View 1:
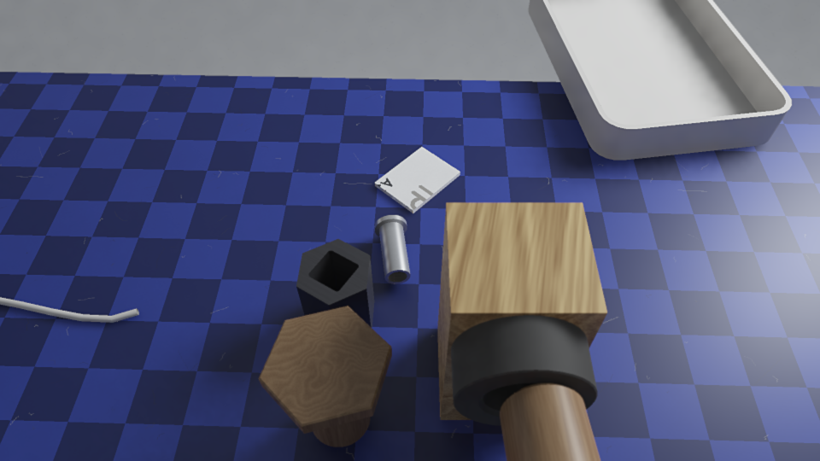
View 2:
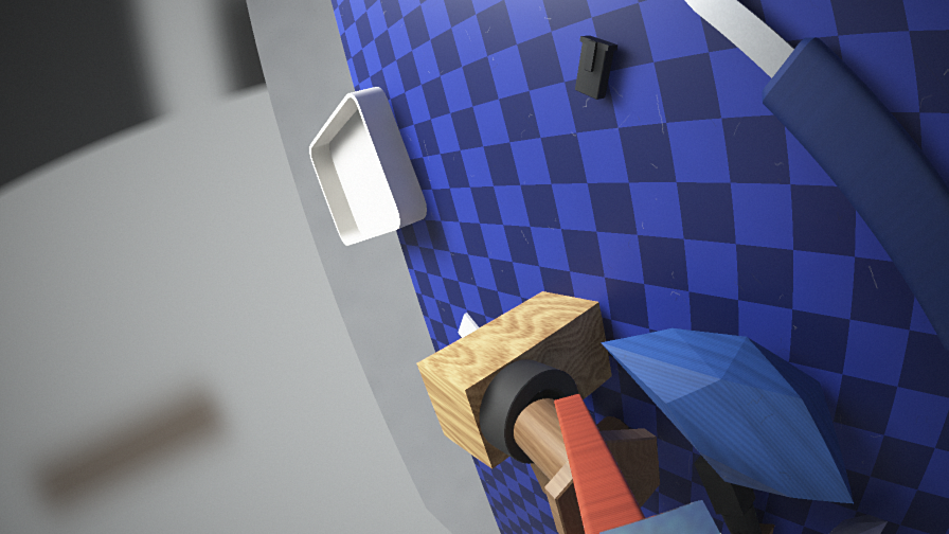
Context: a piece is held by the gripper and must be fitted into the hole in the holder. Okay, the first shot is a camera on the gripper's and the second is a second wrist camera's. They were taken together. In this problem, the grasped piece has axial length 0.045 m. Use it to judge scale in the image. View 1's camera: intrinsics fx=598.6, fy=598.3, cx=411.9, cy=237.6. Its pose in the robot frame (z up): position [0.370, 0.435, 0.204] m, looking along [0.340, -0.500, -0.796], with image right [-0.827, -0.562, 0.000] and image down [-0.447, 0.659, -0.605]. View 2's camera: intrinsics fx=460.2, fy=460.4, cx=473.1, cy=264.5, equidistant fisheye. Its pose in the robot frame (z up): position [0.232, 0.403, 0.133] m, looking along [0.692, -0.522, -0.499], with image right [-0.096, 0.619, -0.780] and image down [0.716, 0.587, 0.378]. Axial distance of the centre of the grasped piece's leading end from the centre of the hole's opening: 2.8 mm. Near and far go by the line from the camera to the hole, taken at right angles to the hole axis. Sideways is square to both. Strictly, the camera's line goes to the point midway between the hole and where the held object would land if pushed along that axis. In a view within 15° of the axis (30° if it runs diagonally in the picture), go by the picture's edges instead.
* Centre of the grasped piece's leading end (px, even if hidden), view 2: (537, 422)
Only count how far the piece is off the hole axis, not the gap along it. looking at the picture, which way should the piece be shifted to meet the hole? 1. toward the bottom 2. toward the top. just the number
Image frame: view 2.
2
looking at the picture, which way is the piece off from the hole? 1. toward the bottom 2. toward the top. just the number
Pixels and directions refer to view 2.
1
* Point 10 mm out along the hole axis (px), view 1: (529, 440)
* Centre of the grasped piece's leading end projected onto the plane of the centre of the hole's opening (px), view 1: (538, 393)
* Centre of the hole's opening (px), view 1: (524, 401)
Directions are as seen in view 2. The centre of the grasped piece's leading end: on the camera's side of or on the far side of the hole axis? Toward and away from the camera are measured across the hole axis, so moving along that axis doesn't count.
Camera's side
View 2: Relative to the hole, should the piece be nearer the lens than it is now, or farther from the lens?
Farther
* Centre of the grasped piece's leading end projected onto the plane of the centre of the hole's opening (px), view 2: (532, 420)
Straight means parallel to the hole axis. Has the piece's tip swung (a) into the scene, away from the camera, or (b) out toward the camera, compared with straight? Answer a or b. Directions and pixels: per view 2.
a
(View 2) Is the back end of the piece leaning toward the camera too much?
Yes
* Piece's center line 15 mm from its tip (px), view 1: (552, 459)
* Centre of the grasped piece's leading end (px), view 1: (540, 404)
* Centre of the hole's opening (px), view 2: (544, 418)
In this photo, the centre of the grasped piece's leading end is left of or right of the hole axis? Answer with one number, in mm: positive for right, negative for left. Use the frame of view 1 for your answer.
3.9
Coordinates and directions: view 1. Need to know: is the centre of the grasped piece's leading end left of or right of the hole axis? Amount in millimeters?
Right, 3.9 mm
